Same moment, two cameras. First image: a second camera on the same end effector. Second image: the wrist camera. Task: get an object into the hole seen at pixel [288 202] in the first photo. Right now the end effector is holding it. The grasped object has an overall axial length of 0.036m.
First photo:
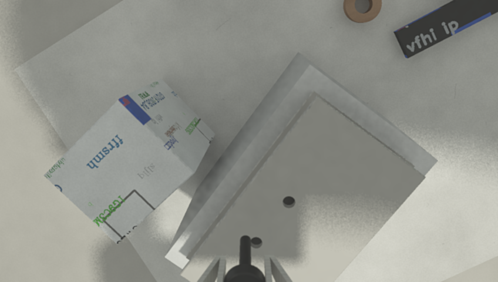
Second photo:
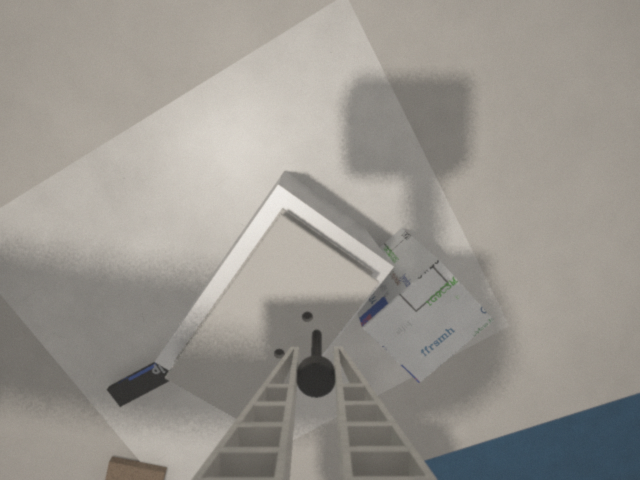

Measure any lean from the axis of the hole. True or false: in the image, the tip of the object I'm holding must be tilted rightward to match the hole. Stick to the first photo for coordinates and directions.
True

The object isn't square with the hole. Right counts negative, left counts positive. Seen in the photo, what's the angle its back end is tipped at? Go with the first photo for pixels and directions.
-2.9°

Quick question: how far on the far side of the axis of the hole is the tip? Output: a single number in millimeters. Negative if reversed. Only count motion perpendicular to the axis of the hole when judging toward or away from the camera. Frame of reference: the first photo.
12.9

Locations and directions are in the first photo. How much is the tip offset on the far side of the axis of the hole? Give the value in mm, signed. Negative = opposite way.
12.9

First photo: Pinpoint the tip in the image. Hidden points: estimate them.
(245, 239)

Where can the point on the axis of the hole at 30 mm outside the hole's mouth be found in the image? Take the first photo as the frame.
(292, 236)

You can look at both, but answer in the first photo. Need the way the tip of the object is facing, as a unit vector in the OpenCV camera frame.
[0.00, -0.24, 0.97]

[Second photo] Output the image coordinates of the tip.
(316, 333)

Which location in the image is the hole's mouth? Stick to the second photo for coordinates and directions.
(279, 353)

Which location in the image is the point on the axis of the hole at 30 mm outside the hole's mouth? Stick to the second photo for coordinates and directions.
(275, 393)

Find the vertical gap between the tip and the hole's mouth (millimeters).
6.8 mm

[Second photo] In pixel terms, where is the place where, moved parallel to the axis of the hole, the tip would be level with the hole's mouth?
(316, 326)

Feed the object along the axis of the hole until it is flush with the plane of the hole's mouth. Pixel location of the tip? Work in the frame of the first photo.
(246, 231)
